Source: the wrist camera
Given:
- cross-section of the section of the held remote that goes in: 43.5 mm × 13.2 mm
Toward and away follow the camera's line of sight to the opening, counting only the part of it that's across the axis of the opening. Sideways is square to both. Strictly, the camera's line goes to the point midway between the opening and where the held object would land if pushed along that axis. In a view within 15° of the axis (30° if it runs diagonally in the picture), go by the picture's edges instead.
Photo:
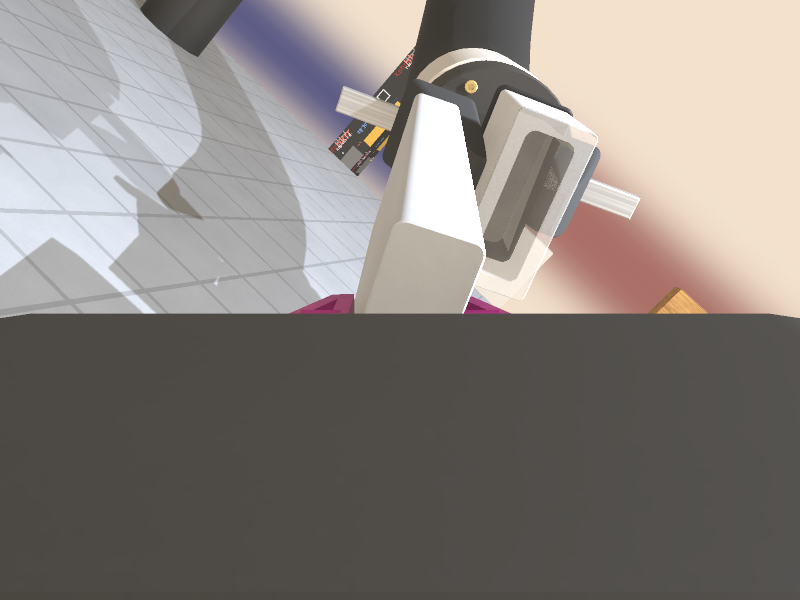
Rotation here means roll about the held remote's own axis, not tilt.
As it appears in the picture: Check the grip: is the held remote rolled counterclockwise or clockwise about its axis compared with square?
Clockwise
